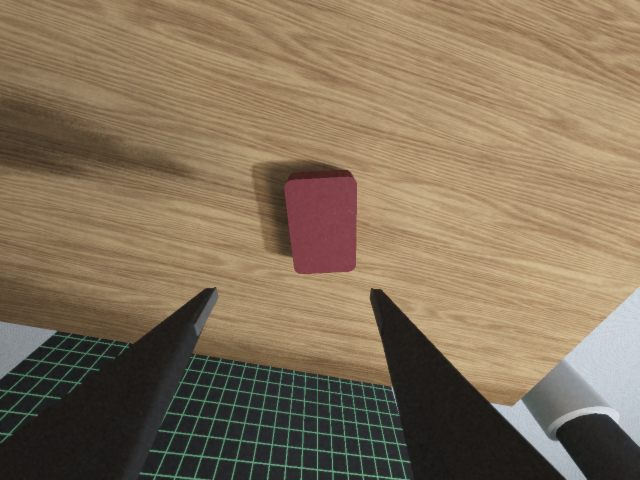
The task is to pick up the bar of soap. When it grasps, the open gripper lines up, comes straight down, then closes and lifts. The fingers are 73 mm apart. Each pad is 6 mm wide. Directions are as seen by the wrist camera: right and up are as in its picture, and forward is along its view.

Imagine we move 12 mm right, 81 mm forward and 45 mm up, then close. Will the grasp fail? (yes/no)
no
